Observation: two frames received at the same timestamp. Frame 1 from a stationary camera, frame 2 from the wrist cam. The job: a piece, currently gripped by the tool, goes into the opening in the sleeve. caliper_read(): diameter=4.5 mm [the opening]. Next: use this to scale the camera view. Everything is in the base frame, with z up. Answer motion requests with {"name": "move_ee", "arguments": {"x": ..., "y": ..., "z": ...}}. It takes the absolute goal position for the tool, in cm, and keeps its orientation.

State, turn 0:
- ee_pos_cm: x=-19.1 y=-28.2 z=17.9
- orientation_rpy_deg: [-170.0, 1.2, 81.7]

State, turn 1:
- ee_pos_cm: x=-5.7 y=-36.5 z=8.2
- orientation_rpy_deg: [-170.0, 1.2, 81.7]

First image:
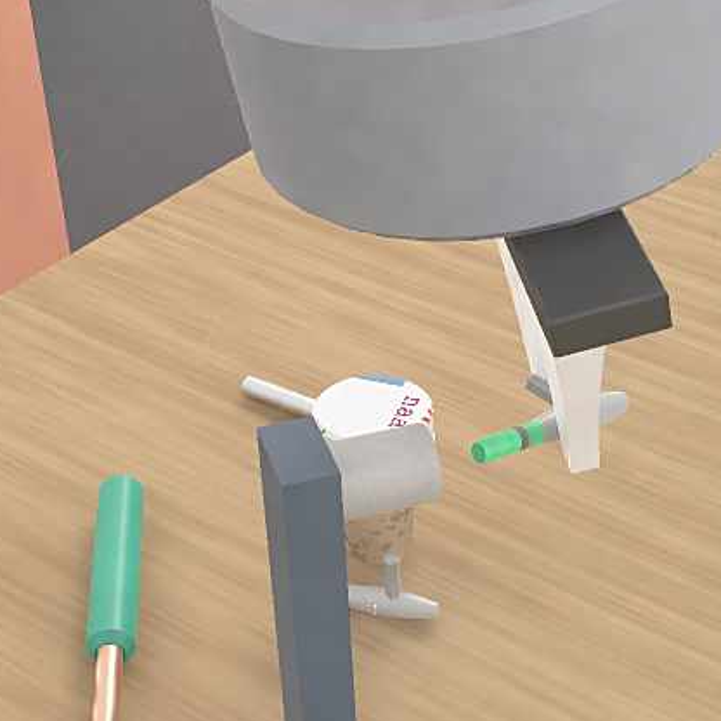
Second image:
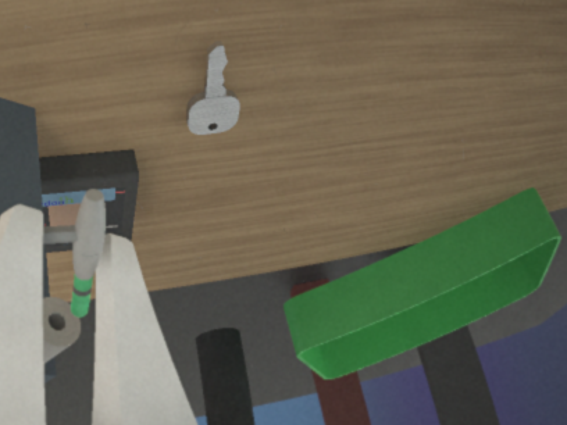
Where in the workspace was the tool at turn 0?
x=-19.1 y=-28.2 z=17.9
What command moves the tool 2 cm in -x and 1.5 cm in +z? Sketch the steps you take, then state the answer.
Now at x=-5.7 y=-36.5 z=8.2
Move by x=-2.0 y=0.0 z=1.5
x: -5.7 - 2.0 = -7.7
y: -36.5 + 0.0 = -36.5
z: 8.2 + 1.5 = 9.7
Answer: {"name": "move_ee", "arguments": {"x": -7.7, "y": -36.5, "z": 9.7}}
